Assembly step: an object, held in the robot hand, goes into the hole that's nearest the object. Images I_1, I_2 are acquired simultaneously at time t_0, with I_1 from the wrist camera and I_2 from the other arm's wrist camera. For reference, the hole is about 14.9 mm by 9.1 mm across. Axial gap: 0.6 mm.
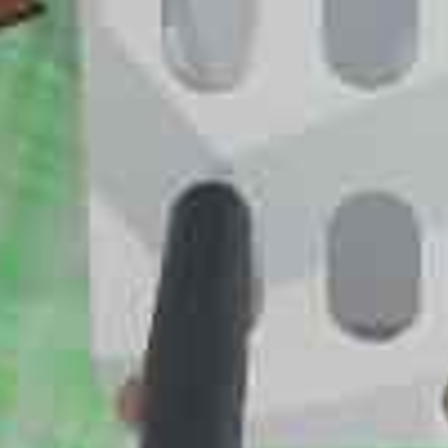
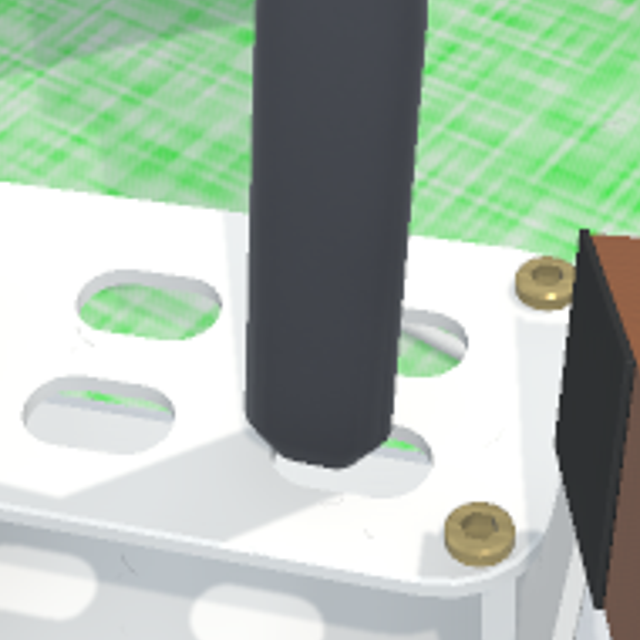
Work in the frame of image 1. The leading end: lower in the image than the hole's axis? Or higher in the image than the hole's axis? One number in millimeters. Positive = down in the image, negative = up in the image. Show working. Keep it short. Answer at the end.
Leading end at (213, 237), hole at (216, 269)
Gap along the axis ≈ 0.6 mm
Pushed straight in, it lands at (213, 236)
Its miss has a component of 32.2 px up in the image
Scale that way ≈ 10.12 px/mm
Offset = 32.2 / 10.12 = 3.2 mm
So: -3.2
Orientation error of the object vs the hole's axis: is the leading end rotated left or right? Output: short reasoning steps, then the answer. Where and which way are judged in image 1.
Leading end at (213, 237)
50 mm back along its center line: (191, 417)
If it were straight, that would be at (156, 361)
The difference has a component of 35.7 px right
At about 12.56 px/mm, that's 35.7 / 12.56 = 2.8 mm
Its back end leans asin(2.8 / 50) = 3° that way, so its leading end points left
So: left
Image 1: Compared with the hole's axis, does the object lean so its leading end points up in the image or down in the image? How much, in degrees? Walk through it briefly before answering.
Leading end at (213, 237)
50 mm back along its center line: (191, 417)
If it were straight, that would be at (156, 361)
The difference has a component of 55.6 px down in the image
At about 12.22 px/mm, that's 55.6 / 12.22 = 4.5 mm
Its back end leans asin(4.5 / 50) = 5° that way, so its leading end points up in the image
So: up, 5°
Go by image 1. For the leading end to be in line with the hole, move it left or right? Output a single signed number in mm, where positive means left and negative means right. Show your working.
Leading end at (213, 237), hole at (216, 269)
Gap along the axis ≈ 0.6 mm
Pushed straight in, it lands at (213, 236)
Its miss has a component of 3.3 px left
Scale that way ≈ 10.26 px/mm
Offset = 3.3 / 10.26 = 0.3 mm
So: -0.3
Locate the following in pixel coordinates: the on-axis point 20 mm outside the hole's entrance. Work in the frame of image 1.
(197, 314)
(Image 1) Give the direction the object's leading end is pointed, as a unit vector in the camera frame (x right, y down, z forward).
[0.08, -0.37, 0.92]
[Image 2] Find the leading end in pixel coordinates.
(316, 447)
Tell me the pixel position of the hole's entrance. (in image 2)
(351, 455)
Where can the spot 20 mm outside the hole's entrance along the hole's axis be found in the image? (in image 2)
(338, 297)
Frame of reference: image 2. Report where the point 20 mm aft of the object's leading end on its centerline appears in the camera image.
(325, 284)
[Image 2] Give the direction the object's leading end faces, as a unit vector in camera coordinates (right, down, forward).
[0.00, 0.76, 0.64]
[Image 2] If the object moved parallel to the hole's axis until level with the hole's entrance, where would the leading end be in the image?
(317, 451)
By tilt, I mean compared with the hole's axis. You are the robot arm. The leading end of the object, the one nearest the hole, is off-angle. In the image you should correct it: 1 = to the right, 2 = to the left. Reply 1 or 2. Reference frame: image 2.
1
